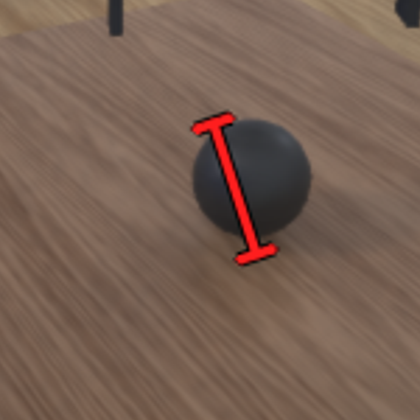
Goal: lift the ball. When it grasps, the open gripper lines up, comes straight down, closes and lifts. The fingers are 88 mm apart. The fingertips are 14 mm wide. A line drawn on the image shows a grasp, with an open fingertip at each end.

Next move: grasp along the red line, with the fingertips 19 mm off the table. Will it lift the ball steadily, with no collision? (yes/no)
yes
